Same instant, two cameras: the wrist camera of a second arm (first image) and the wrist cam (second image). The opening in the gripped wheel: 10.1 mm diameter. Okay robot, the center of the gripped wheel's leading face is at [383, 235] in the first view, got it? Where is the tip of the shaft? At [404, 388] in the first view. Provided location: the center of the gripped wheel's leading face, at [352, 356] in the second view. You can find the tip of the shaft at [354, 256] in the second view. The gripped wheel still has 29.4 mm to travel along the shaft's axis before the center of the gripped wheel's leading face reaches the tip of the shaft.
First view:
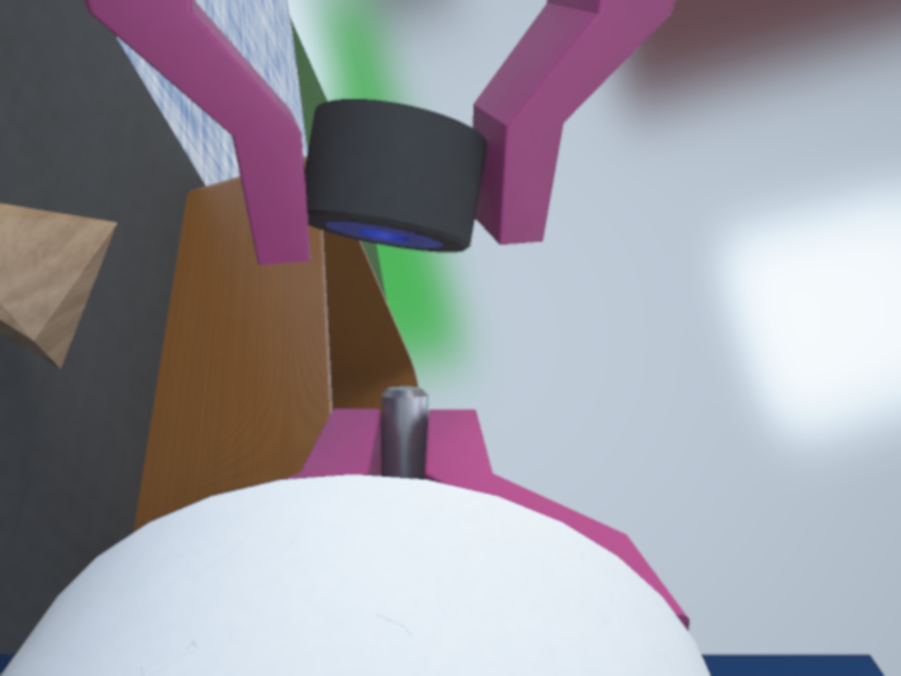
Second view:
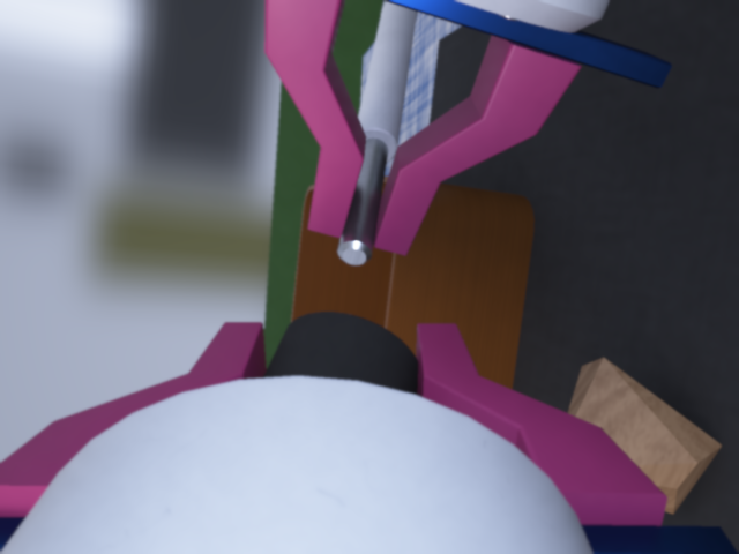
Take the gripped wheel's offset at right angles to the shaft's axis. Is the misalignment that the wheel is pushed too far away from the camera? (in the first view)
Yes
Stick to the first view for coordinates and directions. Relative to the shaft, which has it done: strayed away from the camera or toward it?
away
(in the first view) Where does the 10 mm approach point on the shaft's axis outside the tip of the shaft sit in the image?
[404, 336]
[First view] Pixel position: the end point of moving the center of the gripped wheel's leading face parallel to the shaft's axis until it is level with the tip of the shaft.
[384, 387]
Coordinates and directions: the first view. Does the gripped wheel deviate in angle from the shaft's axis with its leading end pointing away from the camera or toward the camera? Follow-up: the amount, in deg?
toward, 1°
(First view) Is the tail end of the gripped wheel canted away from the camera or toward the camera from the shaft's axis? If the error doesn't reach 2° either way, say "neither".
neither
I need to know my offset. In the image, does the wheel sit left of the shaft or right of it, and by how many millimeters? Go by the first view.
Left of it, 4.0 mm
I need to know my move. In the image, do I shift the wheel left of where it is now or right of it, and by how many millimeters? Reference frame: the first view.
Right of it, 4.0 mm
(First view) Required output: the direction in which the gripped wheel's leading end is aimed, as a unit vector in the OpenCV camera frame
[-0.17, 0.99, -0.01]
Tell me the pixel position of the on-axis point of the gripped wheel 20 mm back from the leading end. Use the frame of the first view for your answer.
[401, 133]
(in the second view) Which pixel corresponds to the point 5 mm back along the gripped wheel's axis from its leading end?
[345, 373]
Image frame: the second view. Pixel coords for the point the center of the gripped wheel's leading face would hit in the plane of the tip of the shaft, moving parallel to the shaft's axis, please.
[367, 265]
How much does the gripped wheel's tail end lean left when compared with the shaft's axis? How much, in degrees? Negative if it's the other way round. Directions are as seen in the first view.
-10
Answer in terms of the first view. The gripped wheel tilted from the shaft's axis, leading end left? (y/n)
yes
